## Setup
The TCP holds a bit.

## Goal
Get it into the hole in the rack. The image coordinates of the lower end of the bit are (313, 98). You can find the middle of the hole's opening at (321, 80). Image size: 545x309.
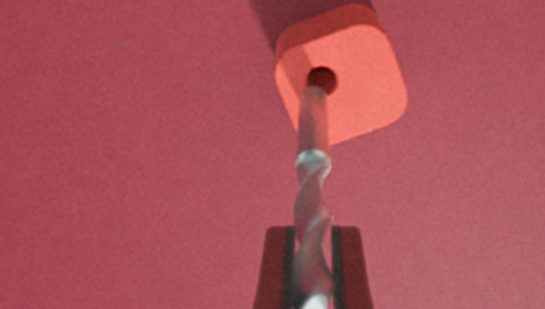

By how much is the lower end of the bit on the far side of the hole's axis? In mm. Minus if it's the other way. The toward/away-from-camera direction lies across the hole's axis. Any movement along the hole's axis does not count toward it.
4
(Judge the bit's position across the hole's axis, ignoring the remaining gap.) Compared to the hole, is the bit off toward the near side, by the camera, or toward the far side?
Toward the far side, 4 mm.
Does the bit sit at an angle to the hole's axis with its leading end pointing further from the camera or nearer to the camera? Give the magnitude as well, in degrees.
3 degrees nearer
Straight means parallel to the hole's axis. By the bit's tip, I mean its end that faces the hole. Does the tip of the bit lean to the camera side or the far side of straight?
It leans to the camera side, by 3°.
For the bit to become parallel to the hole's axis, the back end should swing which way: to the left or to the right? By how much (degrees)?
2 degrees right
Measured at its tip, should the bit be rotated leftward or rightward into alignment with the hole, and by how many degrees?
Leftward, 2°
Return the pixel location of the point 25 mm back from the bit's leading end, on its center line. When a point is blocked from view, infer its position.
(313, 143)
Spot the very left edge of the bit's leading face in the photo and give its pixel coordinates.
(301, 99)
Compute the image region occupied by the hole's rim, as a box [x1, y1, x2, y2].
[306, 66, 337, 95]
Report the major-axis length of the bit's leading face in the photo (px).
23
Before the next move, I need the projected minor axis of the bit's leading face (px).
21
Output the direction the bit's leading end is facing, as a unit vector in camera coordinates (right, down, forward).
[0.00, -0.38, 0.92]
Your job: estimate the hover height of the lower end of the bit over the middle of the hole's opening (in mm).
0
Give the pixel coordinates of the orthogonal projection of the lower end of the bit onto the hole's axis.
(321, 81)
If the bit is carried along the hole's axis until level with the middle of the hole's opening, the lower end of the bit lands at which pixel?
(313, 97)
